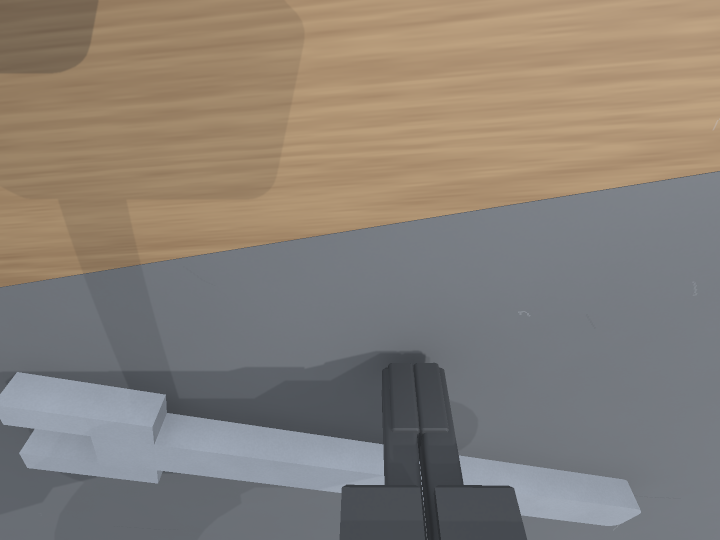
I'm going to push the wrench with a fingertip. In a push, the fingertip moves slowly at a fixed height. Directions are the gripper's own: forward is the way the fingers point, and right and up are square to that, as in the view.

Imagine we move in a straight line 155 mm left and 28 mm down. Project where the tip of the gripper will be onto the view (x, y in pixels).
[3, 423]

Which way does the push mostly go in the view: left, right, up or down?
left

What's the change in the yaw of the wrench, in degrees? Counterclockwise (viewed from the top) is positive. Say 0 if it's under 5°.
17

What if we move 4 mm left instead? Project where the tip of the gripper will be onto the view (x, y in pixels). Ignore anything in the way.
[399, 379]

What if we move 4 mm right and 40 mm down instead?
[416, 438]
